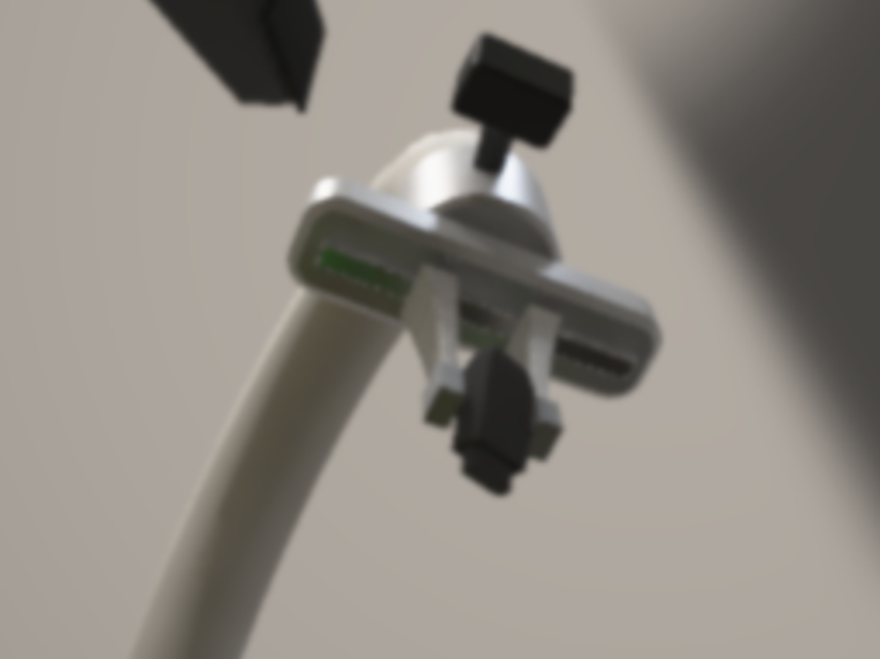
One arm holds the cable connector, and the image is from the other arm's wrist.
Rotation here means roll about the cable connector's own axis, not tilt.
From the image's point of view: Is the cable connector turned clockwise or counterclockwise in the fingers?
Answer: Clockwise
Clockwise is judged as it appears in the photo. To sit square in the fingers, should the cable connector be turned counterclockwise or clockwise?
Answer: Counterclockwise
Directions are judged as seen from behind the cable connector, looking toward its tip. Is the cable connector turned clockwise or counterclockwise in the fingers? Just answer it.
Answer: Counterclockwise
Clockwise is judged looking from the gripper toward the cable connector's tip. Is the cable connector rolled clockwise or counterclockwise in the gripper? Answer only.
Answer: Counterclockwise
